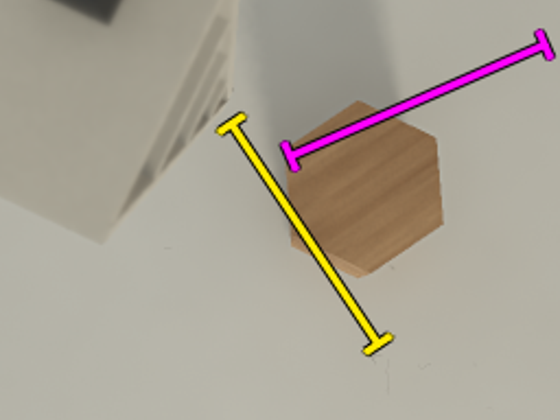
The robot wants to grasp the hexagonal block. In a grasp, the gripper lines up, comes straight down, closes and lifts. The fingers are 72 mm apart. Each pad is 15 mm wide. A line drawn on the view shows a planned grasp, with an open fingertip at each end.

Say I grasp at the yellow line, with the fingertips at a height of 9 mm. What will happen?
It's held firmly, and lifts cleanly.
